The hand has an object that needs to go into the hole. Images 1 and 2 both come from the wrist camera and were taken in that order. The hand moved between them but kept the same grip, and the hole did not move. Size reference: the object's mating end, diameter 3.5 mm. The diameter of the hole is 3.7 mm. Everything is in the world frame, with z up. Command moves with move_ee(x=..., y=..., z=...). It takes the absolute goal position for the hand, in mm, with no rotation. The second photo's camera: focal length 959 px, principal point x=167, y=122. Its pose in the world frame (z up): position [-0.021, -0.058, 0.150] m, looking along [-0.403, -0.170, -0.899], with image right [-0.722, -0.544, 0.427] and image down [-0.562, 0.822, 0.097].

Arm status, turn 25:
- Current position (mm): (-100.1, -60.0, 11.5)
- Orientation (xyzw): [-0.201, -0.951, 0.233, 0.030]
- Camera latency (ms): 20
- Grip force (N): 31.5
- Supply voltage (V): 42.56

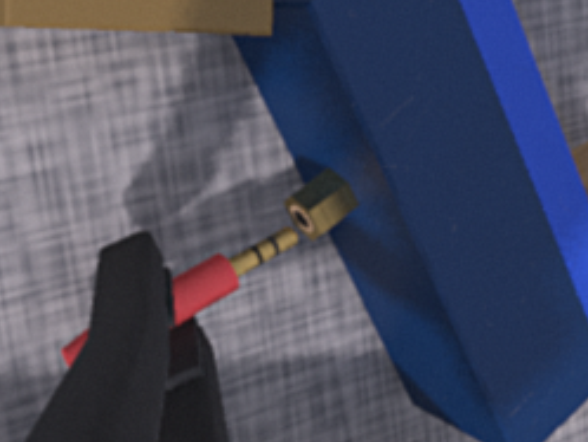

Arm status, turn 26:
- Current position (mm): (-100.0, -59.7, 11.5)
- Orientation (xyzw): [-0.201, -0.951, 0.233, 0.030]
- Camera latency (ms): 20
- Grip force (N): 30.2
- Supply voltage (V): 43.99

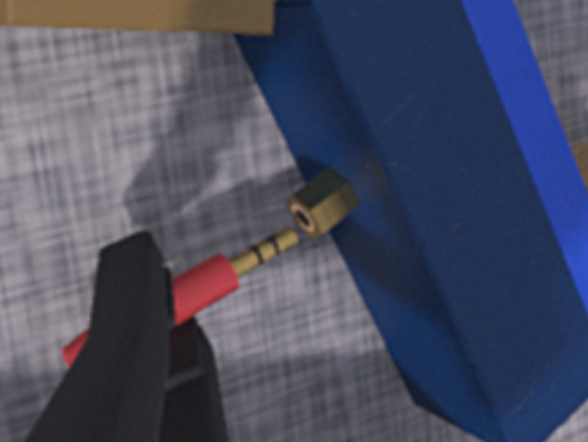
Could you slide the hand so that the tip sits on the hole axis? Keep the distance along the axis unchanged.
move_ee(x=-98.8, y=-60.2, z=11.3)
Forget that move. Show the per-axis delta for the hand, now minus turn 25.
(0.1, 0.3, 0.0)
